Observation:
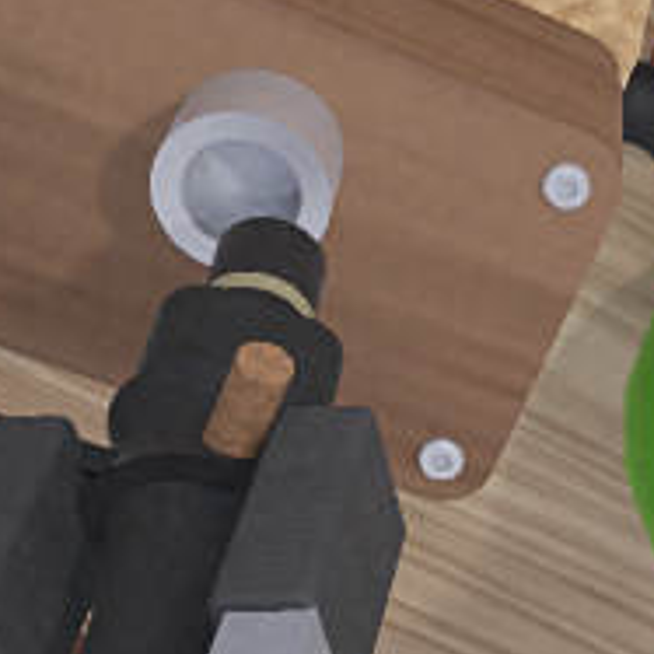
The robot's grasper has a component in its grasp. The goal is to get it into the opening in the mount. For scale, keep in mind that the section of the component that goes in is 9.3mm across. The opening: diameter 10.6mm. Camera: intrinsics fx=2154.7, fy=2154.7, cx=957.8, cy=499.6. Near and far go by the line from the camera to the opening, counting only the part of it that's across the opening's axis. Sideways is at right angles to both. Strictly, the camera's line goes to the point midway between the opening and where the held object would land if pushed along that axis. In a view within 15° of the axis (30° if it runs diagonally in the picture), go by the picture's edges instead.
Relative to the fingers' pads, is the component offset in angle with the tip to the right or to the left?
Left
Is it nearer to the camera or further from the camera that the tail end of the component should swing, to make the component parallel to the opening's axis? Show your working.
Tip at x=273, y=257
30 mm back along its center line: x=205, y=503
If it were straight, that would be at x=219, y=418
The difference has a component of 92.3 px further from the camera
At about 11.39 px/mm, that's 92.3 / 11.39 = 8.1 mm
Its tail end leans asin(8.1 / 30) = 16° that way, so its tip points nearer to the camera
Answer: Nearer
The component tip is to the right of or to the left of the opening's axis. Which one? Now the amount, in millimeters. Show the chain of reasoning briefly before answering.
Tip at x=273, y=257, opening at x=241, y=194
Gap along the axis ≈ 11.2 mm
Pushed straight in, it lands at x=289, y=207
Its miss has a component of 49.7 px to the right
Scale that way ≈ 11.64 px/mm
Offset = 49.7 / 11.64 = 4.3 mm
Answer: Right, 4.3 mm
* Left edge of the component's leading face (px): x=221, y=240
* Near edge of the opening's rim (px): x=259, y=143
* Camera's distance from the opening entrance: 20.8 cm
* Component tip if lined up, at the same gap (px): x=222, y=243
